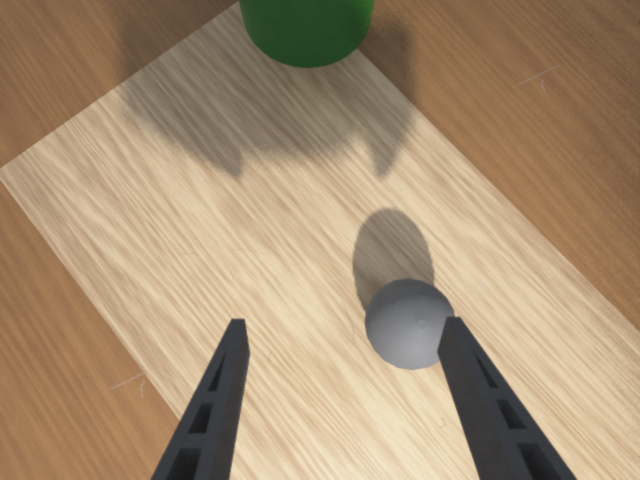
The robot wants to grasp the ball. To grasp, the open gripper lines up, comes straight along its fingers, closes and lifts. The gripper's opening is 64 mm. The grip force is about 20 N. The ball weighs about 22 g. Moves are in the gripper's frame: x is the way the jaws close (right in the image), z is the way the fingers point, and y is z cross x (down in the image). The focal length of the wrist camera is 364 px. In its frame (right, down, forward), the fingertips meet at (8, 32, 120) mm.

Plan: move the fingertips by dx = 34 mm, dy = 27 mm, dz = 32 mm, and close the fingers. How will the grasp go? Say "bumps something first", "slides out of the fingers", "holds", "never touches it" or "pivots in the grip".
holds

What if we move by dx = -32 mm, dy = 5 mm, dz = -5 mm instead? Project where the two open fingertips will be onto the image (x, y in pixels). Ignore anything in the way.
(147, 359) and (344, 357)

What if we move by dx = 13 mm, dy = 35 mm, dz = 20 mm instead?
(294, 356) and (443, 354)

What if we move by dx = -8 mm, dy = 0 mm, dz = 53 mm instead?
(246, 245) and (389, 244)

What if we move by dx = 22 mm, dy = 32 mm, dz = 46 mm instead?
(314, 306) and (446, 304)

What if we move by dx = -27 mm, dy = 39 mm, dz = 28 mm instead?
(206, 347) and (348, 346)

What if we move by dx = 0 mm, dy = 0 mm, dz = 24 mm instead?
(256, 288) and (423, 287)

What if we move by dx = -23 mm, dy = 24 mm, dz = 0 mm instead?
(192, 381) and (367, 379)
